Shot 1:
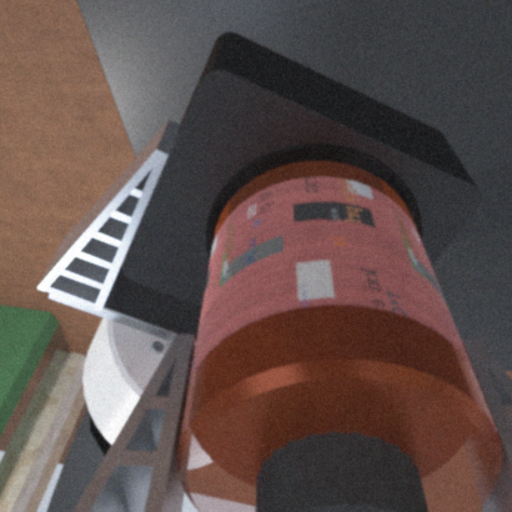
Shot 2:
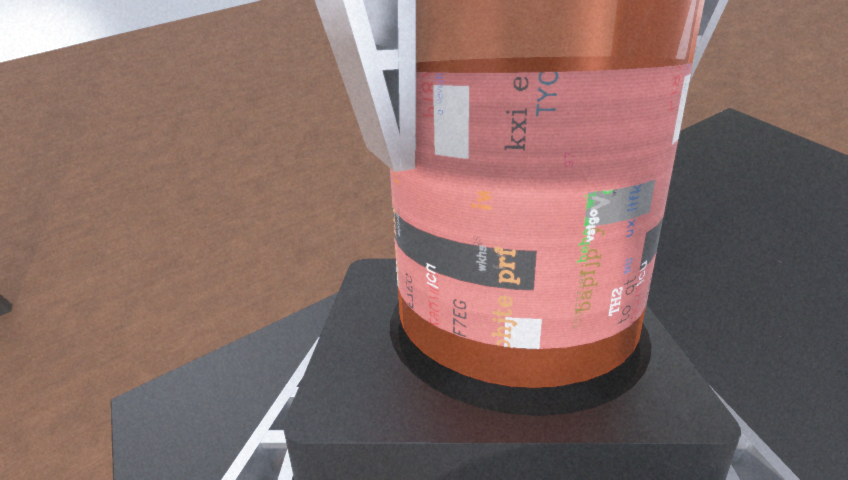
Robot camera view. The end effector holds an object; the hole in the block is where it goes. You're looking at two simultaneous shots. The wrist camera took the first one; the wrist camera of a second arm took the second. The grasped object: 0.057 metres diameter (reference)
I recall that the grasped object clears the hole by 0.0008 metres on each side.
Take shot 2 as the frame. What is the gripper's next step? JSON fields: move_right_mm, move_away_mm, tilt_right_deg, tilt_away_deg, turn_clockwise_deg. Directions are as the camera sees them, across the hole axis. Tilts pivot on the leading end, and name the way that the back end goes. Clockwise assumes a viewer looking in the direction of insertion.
{"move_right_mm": 0.1, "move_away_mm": 0.1, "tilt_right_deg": 0, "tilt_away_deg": 0, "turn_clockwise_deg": 0}
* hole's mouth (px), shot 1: [312, 242]
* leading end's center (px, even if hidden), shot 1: [312, 246]
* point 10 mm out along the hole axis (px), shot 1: [314, 262]
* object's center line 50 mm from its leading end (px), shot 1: [327, 383]
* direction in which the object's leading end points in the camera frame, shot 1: [0.04, -0.51, 0.86]
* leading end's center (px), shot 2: [514, 311]
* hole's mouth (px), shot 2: [514, 319]
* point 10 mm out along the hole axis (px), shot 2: [516, 284]
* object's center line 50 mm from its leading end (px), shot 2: [525, 104]
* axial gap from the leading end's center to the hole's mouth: 2.4 mm
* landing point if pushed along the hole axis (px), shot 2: [513, 319]
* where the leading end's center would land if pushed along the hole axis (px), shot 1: [312, 242]
